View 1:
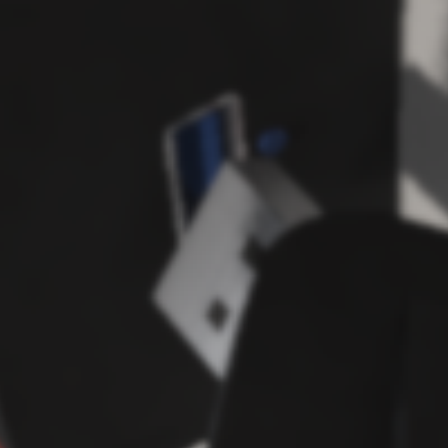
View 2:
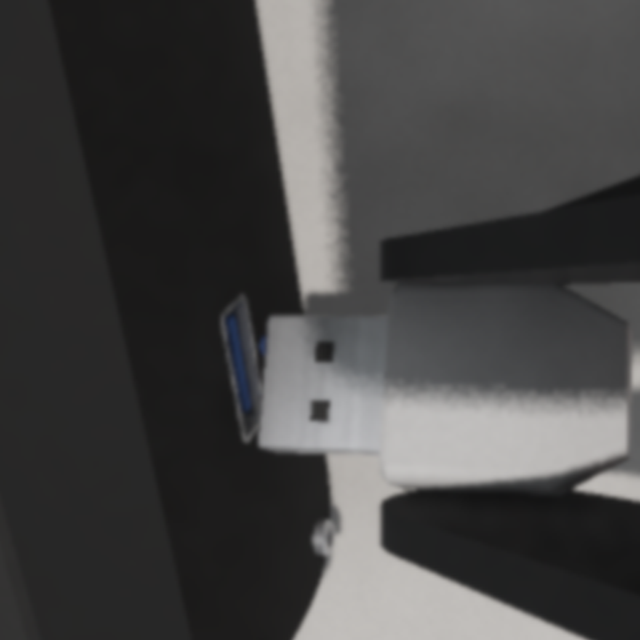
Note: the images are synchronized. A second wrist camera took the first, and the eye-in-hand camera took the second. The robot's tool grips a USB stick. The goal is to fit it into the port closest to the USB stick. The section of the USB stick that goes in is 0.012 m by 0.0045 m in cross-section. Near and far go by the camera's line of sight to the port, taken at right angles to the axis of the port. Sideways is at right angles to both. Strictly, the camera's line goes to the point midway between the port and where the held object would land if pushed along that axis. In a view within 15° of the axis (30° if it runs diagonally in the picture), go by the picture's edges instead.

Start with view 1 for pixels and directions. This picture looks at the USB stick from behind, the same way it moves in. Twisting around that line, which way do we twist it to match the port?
Counterclockwise.
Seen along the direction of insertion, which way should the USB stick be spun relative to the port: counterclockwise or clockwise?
It should be spun counterclockwise.
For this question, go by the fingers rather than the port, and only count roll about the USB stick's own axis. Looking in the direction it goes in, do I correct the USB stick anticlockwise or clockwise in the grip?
anticlockwise
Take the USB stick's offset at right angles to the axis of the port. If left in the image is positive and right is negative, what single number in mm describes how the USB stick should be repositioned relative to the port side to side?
-2 mm
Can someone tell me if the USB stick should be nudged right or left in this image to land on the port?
It should be nudged right.
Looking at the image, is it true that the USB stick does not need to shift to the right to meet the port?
No
